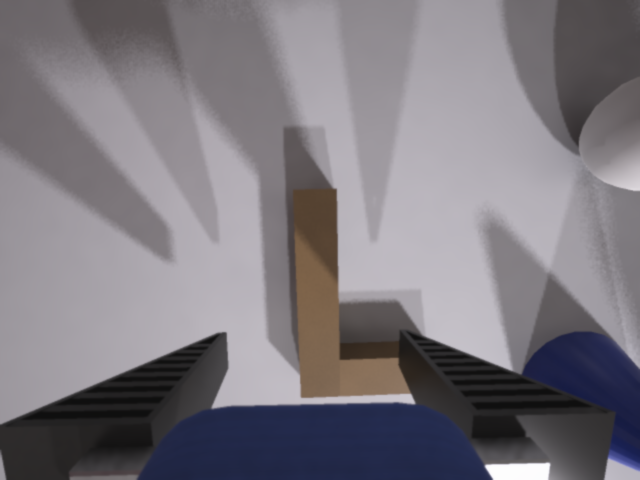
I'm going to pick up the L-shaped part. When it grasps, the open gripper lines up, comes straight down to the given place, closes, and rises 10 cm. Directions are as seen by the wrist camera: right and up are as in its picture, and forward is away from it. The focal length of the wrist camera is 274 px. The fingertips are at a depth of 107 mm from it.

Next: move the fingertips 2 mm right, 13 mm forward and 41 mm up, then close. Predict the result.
It's held firmly, and lifts cleanly.
